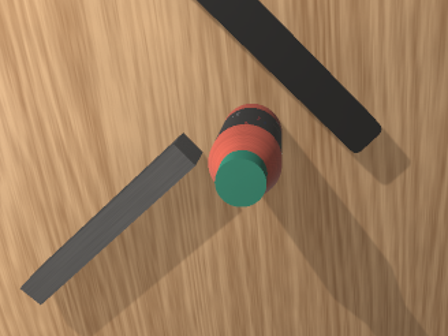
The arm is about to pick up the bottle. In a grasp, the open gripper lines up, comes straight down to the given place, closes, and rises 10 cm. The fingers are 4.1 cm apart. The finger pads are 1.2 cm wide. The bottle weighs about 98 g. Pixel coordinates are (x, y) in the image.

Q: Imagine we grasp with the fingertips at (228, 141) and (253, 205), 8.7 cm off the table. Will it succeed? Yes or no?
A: Yes
